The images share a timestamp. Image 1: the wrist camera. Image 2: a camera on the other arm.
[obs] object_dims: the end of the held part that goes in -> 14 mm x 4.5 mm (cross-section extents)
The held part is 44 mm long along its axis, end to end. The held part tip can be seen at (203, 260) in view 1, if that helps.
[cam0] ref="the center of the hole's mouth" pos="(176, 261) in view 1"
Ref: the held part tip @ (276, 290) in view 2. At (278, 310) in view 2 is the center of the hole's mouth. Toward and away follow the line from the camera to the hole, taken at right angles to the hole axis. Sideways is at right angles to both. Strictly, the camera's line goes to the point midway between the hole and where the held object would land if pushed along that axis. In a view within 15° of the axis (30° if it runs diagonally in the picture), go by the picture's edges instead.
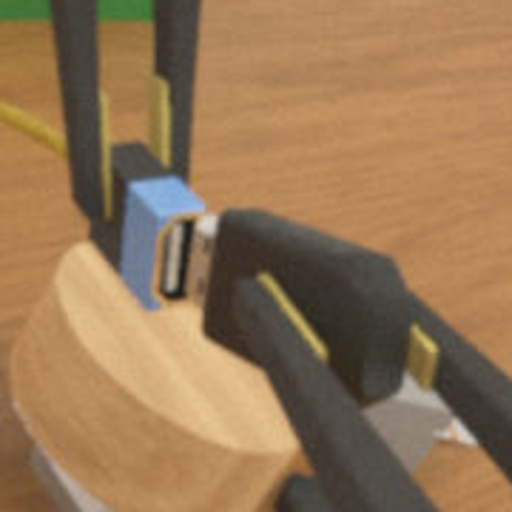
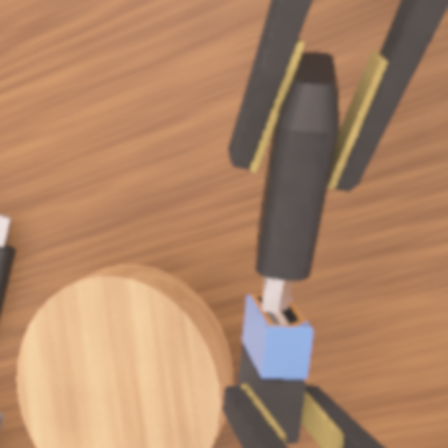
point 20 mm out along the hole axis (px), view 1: (240, 334)
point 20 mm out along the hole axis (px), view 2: (290, 207)
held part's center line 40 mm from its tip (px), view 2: (310, 90)
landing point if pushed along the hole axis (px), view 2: (273, 315)
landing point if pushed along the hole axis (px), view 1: (188, 243)
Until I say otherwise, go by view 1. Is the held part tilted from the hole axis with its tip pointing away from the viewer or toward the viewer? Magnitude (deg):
away, 12 degrees
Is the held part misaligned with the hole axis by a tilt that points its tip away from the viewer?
yes
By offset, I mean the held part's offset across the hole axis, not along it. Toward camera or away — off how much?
1.2 mm toward the camera.
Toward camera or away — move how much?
1.2 mm away from the camera.
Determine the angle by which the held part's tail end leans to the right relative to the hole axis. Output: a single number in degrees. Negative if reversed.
+12
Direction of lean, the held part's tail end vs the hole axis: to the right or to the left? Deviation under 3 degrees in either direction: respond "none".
right
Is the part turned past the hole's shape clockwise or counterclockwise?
clockwise
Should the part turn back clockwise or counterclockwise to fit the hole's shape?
counterclockwise
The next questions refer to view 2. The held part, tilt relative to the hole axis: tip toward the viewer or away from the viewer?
away
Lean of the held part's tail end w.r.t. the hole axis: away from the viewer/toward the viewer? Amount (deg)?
toward, 17 degrees
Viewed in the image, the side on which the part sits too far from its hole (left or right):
Left
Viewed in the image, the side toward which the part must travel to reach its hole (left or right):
Right
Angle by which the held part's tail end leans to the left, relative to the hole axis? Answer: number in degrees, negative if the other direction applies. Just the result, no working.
-3
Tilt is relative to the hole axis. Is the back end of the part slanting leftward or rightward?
It slants rightward.
